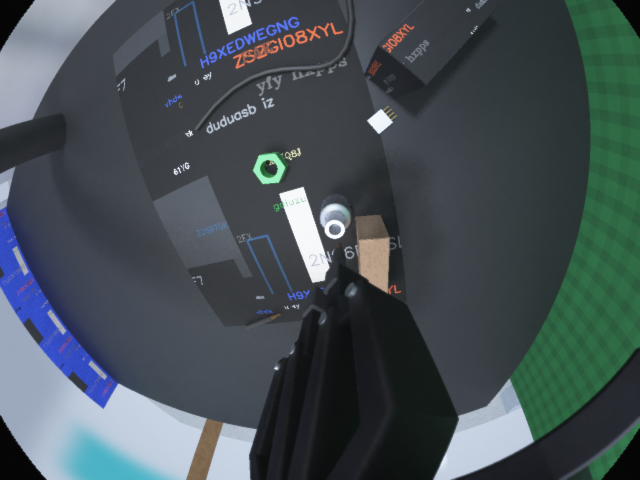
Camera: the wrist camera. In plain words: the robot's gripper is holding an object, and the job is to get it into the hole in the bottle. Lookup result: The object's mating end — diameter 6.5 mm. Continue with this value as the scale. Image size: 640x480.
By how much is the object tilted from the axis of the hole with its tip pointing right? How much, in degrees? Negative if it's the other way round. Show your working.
Tip at (339, 242)
20 mm back along its center line: (339, 255)
If it were straight, that would be at (339, 257)
The difference has a component of 0.3 px left
At about 1.54 px/mm, that's 0.3 / 1.54 = 0.2 mm
Its rear end leans asin(0.2 / 20) = 1° that way, so its tip points right
So: 1

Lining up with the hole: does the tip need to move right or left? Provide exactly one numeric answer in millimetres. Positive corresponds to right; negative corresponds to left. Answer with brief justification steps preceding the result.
Tip at (339, 242), hole at (334, 229)
Gap along the axis ≈ 10.0 mm
Pushed straight in, it lands at (339, 236)
Its miss has a component of 5.1 px right
Scale that way ≈ 1.31 px/mm
Offset = 5.1 / 1.31 = 3.9 mm
So: -3.9

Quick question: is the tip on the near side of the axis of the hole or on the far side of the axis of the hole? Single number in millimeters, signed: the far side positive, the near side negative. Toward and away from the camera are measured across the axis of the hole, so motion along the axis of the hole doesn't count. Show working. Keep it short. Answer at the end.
Tip at (339, 242), hole at (334, 229)
Gap along the axis ≈ 10.0 mm
Pushed straight in, it lands at (339, 236)
Its miss has a component of 6.5 px to the far side
Scale that way ≈ 1.18 px/mm
Offset = 6.5 / 1.18 = 5.5 mm
So: 5.5

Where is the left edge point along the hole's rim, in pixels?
(328, 229)

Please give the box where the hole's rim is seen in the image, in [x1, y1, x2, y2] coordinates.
[328, 223, 341, 235]

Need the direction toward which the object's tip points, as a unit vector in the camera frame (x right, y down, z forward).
[0.07, -0.38, 0.92]

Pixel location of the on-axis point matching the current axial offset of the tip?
(334, 235)

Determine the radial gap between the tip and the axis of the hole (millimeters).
6.7 mm
